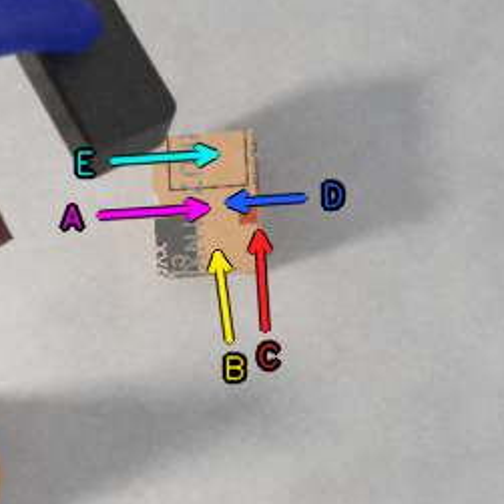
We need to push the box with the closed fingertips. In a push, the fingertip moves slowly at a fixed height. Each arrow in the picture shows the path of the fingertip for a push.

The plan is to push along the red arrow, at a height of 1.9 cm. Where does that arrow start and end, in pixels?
From [265, 329] to [258, 234]

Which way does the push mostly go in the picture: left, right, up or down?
up

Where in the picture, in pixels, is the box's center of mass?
[209, 206]

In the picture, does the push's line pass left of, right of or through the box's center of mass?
Right of it

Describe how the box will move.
It slides, and turns counterclockwise by about 25° (seen from above).
